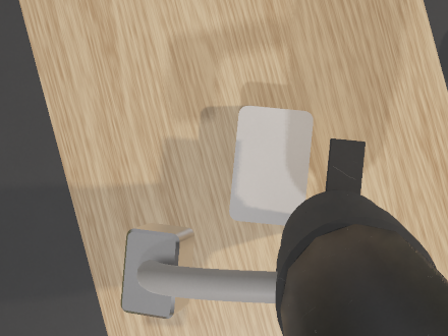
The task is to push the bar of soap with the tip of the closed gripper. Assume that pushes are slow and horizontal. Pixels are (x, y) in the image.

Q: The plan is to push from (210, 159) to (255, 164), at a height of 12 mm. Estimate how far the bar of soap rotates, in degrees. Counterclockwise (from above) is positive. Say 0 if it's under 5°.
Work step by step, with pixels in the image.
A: In the image, it goes mostly right.
The center of mass is at (271, 164).
The push's line passes through the center of mass.
Pushing right, through the center of mass, slides it with almost no turn.
Answer: 0
